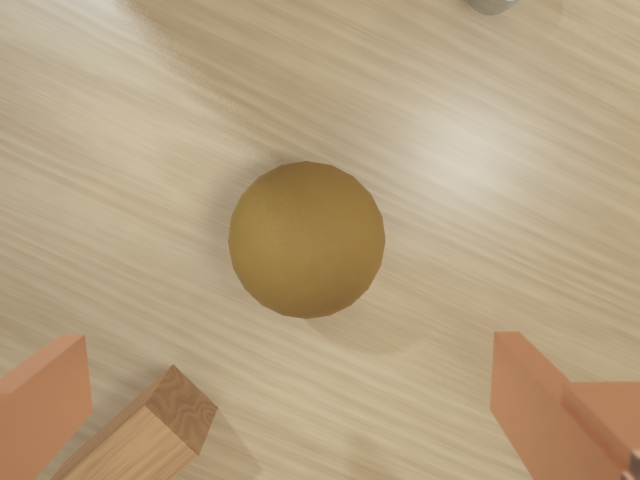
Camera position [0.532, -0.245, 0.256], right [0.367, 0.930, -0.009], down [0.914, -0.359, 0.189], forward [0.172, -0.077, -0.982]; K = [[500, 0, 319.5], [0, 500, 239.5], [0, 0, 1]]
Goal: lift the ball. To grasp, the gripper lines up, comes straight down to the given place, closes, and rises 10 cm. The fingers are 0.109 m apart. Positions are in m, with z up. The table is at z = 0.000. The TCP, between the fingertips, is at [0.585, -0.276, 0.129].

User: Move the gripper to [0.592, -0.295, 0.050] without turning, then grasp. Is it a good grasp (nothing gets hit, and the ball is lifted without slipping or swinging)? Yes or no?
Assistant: No

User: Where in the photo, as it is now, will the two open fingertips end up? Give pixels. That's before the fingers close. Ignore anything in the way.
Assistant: [141, 317] and [393, 315]

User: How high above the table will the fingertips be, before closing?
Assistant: 0.050 m
